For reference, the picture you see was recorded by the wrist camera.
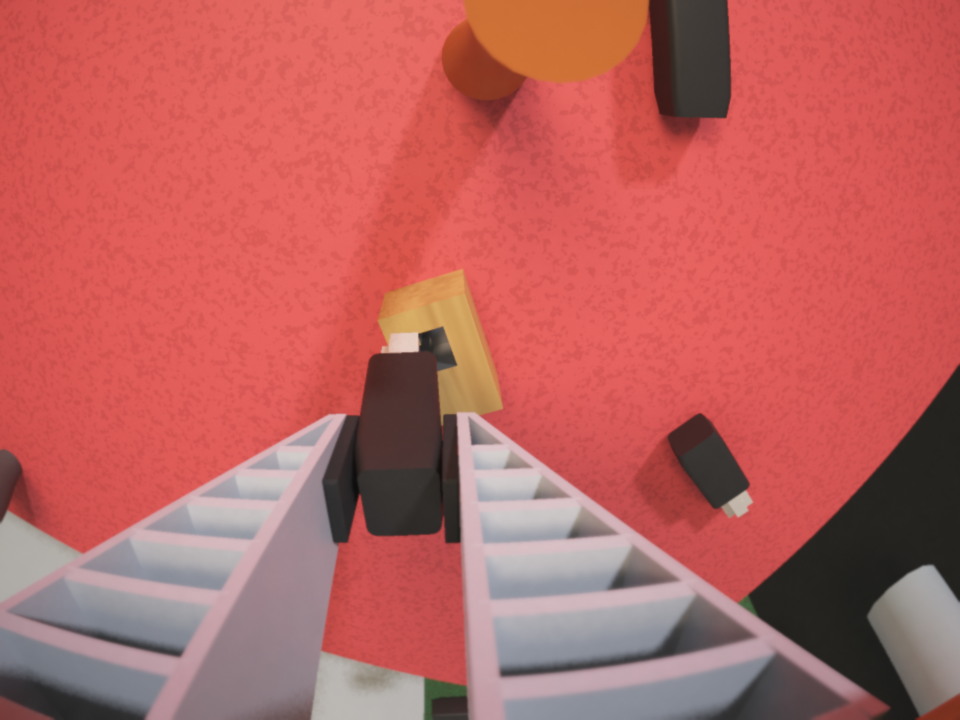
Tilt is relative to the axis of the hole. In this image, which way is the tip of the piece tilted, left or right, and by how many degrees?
Left, 3 degrees
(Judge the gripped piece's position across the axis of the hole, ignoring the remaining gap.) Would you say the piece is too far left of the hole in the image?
Yes
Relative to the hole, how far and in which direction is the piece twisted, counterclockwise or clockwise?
It's twisted 17° clockwise.
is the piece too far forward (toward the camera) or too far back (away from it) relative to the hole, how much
too far forward, 1.6 mm
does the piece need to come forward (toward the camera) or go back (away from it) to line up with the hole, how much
back, 1.6 mm
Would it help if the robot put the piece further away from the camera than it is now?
Yes
